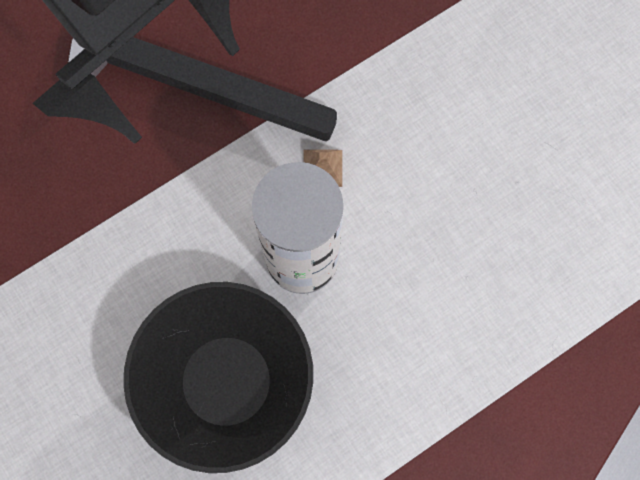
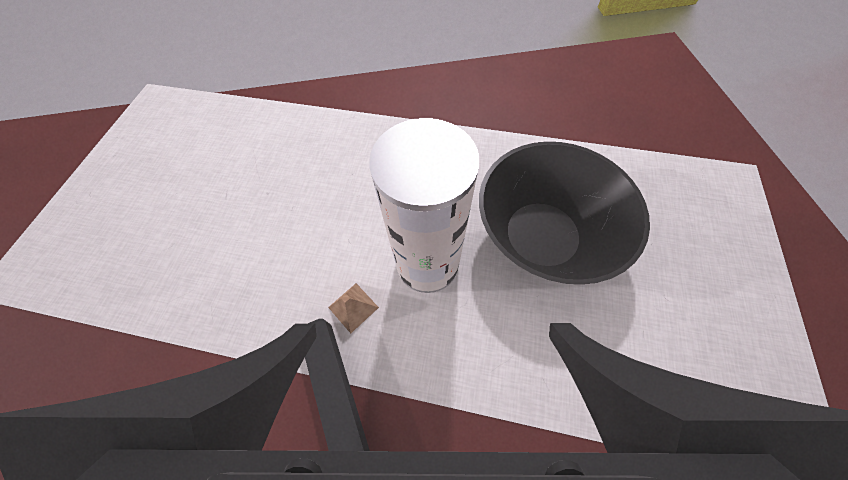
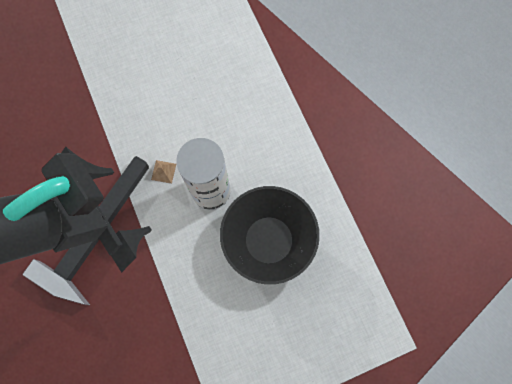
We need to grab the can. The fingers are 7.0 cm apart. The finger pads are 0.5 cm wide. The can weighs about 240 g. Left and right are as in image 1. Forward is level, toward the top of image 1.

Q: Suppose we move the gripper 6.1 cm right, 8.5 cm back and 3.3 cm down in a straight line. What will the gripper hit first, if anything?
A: The can
